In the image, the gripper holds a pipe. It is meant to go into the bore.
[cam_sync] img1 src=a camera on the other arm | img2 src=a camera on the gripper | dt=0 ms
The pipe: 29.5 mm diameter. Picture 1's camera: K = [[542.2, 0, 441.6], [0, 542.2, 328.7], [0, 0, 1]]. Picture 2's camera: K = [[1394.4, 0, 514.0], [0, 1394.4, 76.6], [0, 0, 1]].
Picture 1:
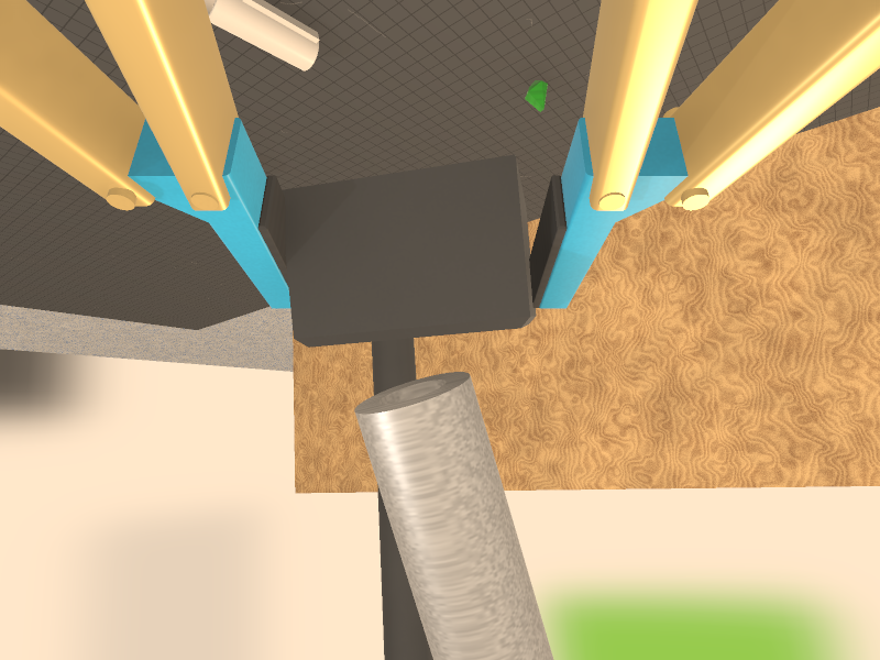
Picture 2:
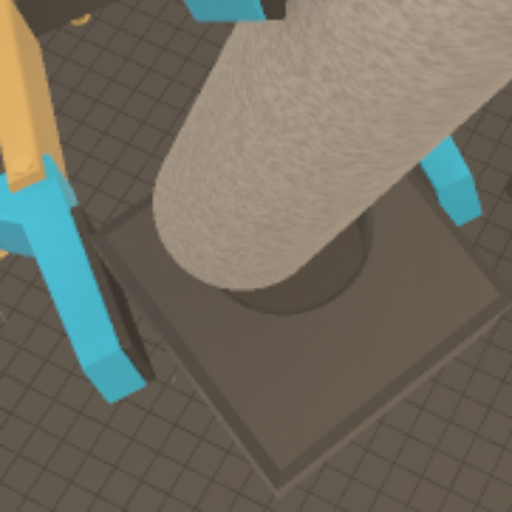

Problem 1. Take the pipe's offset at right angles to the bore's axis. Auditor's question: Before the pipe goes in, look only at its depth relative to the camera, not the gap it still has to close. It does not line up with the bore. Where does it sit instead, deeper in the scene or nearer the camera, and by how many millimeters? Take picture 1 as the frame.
Nearer the camera, 3.9 mm
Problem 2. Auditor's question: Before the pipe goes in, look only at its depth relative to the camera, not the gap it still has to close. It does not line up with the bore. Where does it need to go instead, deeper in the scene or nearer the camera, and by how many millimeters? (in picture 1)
Deeper in the scene, 3.9 mm
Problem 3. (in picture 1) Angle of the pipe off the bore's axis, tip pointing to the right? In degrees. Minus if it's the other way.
-11.3
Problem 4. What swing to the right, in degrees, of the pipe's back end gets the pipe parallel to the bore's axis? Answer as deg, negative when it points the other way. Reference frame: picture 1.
-11.3
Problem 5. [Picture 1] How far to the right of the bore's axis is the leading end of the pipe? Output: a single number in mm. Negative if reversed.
-6.4
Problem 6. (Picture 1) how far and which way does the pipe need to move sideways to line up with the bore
6.4 mm right
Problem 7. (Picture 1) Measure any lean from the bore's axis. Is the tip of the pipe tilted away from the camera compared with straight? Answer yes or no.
no
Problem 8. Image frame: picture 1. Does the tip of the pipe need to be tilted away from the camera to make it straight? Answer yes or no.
yes
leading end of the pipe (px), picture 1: (412, 391)
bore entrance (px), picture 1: (432, 334)
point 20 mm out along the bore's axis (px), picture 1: (440, 413)
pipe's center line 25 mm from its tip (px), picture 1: (441, 485)
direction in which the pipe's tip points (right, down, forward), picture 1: [-0.28, -0.95, -0.09]
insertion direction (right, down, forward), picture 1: [-0.09, -1.00, -0.01]
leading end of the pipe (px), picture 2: (241, 204)
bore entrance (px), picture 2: (285, 227)
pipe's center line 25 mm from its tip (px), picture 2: (272, 164)
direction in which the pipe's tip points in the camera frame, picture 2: [-0.36, 0.32, 0.88]
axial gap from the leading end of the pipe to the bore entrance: 13.3 mm
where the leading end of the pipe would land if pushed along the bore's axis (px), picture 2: (243, 222)
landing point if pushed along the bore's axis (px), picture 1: (407, 337)
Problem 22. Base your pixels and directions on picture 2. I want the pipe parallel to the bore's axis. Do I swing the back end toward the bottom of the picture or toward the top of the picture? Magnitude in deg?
0.9° down
